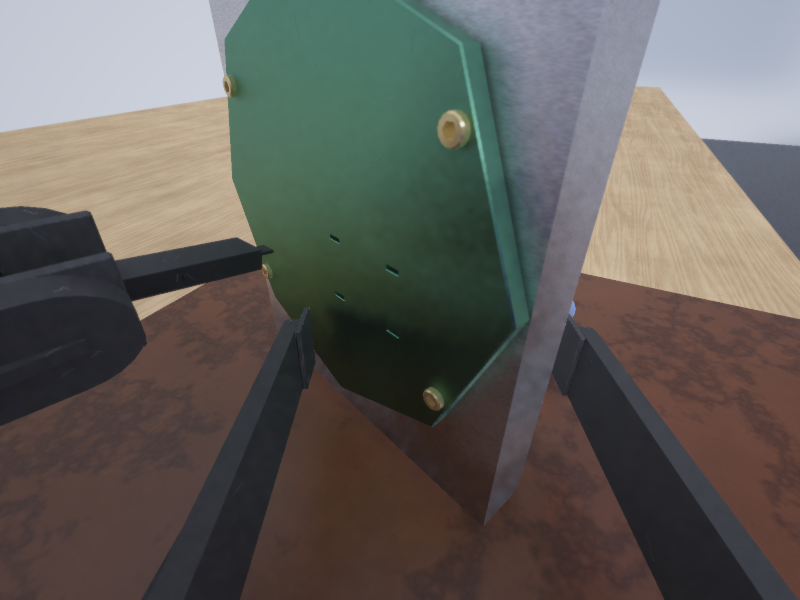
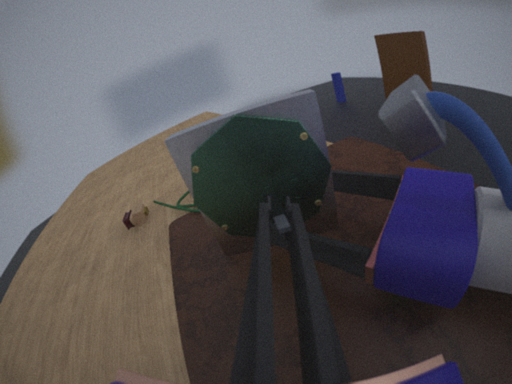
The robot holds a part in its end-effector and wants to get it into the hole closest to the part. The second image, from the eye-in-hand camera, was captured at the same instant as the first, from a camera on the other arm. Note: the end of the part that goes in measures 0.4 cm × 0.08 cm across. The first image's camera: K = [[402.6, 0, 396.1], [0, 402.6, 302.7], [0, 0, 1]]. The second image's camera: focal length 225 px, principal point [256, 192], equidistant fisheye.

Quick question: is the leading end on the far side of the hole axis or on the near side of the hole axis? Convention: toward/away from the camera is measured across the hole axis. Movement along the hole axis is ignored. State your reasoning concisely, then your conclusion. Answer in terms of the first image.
The first image: leading end at [268, 248], hole at [334, 238]
The second image: leading end at [268, 194], hole at [265, 186]
Let g be the gap along the axis, d the offset away from the first image's camera, and s the offset downward in the first image
s ≈ -2.8 mm
In the first image it looks 15.9 mm out along the axis: 0.87 g + 0.49 d + 0.01 s = 15.9
In the second image it looks 1.4 mm across the axis (right is positive): -0.78 d + 0.63 s = 1.4
Solving: g = 20.6 mm, d = -4.1 mm
So: near side
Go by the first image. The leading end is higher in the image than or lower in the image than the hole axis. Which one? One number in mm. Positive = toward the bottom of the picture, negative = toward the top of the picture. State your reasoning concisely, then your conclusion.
Leading end at [268, 248], hole at [334, 238]
Gap along the axis ≈ 20.5 mm
Pushed straight in, it lands at [337, 226]
Its miss has a component of 10.5 px toward the top of the picture
Scale that way ≈ 3.68 px/mm
Offset = 10.5 / 3.68 = 2.9 mm
So: -2.9
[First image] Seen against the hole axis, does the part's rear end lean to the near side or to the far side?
near side
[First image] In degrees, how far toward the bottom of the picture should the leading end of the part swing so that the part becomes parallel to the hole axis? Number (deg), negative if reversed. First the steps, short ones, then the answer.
Leading end at [268, 248]
30 mm back along its center line: [134, 278]
If it were straight, that would be at [132, 292]
The difference has a component of 12.4 px toward the top of the picture
At about 5.28 px/mm, that's 12.4 / 5.28 = 2.3 mm
Its rear end leans asin(2.3 / 30) = 4° that way, so its leading end points toward the bottom of the picture
So: -4
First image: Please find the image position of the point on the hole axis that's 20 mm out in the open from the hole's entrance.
[269, 260]
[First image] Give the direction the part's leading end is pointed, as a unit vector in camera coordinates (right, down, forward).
[0.62, -0.29, 0.73]
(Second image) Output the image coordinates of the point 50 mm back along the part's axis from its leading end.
[282, 224]
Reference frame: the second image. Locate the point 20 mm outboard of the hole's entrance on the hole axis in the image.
[266, 199]
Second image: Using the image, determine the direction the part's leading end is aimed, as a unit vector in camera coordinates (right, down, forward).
[-0.11, -0.33, 0.94]
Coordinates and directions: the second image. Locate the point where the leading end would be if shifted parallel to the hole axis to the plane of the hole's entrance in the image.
[266, 181]
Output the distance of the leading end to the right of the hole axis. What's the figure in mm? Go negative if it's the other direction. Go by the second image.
1.4
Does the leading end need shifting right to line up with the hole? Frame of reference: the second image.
no
